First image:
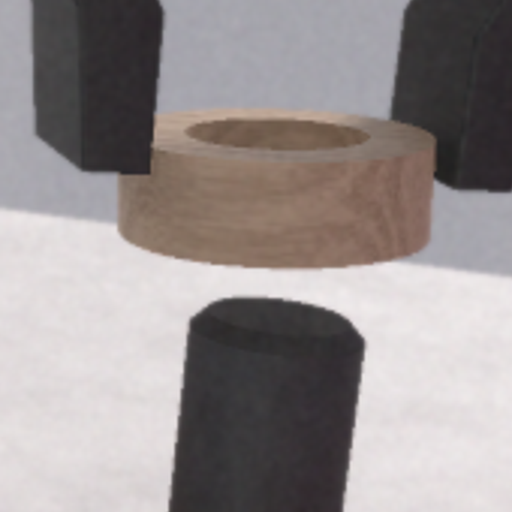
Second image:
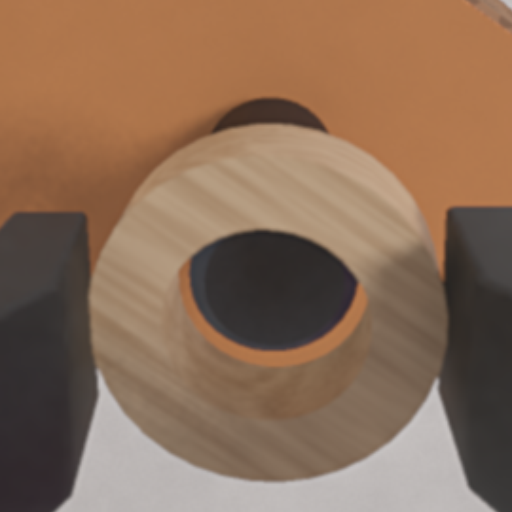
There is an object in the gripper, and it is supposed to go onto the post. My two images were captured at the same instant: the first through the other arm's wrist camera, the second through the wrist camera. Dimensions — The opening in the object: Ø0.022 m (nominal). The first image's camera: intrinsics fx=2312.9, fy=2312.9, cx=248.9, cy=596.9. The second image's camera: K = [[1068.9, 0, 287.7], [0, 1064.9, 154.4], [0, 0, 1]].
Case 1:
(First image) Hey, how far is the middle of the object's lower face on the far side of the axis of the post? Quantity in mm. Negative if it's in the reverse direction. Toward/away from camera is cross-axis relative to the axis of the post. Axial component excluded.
4.2
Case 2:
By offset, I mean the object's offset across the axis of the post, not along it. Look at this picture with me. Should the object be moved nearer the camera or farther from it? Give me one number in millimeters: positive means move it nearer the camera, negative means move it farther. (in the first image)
+4.2 mm
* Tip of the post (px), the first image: (279,315)
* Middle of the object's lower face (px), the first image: (273,234)
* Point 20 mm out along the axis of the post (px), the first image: (300,149)
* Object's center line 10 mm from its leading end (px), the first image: (276,151)
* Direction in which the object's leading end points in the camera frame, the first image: [-0.03, 0.93, 0.36]
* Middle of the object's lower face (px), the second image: (273,280)
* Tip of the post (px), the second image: (274,283)
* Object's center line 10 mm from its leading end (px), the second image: (267,318)
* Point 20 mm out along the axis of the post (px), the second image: (277,366)
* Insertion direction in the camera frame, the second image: [-0.03, -0.32, 0.95]
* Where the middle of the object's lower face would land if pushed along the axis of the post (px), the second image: (272,249)
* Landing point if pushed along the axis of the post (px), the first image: (265,305)
